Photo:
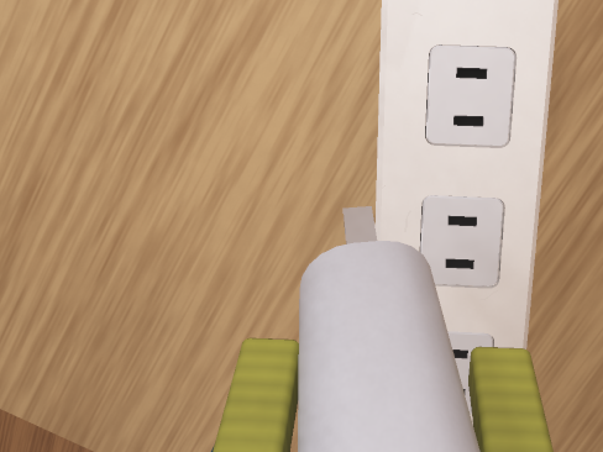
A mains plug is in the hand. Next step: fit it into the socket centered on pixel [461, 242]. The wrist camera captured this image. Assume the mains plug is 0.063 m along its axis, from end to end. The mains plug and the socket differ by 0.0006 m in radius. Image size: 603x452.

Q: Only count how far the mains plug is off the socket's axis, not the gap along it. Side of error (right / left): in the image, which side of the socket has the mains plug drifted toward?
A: Left
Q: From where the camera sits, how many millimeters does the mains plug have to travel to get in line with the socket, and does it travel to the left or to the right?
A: 25.1 mm, to the right
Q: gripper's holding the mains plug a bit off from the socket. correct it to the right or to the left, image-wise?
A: to the right
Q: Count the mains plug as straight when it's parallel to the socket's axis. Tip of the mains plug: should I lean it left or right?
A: Right.
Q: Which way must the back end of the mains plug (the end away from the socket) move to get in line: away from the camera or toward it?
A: Toward it
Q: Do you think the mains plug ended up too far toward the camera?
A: Yes
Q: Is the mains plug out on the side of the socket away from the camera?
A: No
